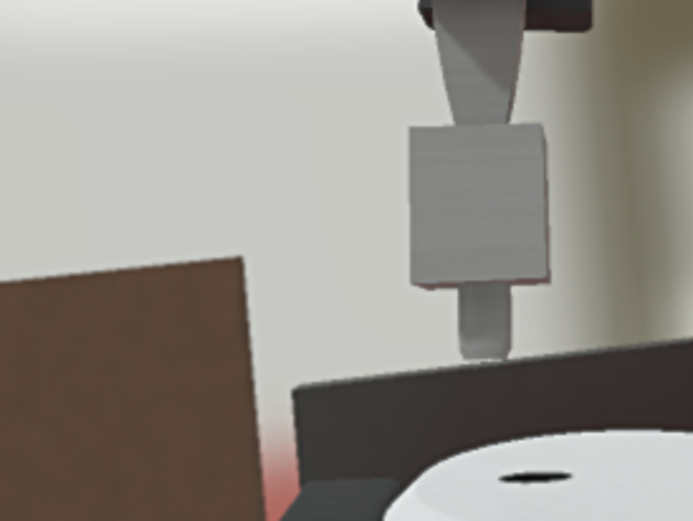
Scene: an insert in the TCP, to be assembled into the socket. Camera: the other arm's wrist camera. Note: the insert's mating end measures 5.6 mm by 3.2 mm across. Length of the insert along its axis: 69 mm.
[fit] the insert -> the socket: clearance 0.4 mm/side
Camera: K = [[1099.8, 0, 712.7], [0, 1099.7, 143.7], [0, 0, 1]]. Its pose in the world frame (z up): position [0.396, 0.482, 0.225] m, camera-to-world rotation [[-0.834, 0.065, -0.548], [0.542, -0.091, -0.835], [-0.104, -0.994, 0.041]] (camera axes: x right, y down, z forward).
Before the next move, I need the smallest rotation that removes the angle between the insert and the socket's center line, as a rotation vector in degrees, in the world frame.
[-8, 2, -1]
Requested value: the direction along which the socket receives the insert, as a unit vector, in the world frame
[0.08, -0.05, -1.00]
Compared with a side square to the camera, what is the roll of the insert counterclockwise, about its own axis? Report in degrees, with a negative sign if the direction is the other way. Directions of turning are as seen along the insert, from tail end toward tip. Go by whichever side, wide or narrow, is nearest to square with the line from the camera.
-5
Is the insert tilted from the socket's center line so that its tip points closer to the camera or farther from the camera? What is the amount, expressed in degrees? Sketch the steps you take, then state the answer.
If it were straight, the insert would be seen about 81° from end-on
It's seen about 90° from end-on
Its tail end leans 90 - 81 = 9° farther from the camera, so its tip points closer to the camera
Answer: 9 degrees closer
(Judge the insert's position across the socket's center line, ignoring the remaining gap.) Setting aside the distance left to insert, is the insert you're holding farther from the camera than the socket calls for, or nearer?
Farther
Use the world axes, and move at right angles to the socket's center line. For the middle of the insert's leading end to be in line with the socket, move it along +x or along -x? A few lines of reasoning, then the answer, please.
Move right ≈ 4.6 mm, along [-0.92, 0.38, -0.09]
Move farther from the camera ≈ -22.8 mm, along [-0.38, -0.92, 0.02]
x: 4.6 × -0.92 + -22.8 × -0.38 = 4.4 mm
Answer: +x
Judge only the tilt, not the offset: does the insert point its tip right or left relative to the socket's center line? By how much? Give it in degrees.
1 degree right
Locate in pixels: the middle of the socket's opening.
[535, 477]
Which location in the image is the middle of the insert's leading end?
[485, 359]
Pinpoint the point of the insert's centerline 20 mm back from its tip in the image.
[482, 172]
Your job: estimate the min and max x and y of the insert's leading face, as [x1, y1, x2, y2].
[464, 358, 506, 361]
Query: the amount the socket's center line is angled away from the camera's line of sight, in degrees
76
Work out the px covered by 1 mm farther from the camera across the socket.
3.0
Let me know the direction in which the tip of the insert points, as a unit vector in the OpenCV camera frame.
[0.06, 0.98, -0.18]
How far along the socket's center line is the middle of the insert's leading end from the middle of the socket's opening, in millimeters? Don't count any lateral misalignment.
6.7 mm
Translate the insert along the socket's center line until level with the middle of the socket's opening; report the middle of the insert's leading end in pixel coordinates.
[485, 423]
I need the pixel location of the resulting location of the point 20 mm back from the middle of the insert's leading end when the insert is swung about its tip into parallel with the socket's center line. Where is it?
[485, 170]
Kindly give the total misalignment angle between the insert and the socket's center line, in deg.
8
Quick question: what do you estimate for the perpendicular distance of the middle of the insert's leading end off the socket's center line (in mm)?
23.3
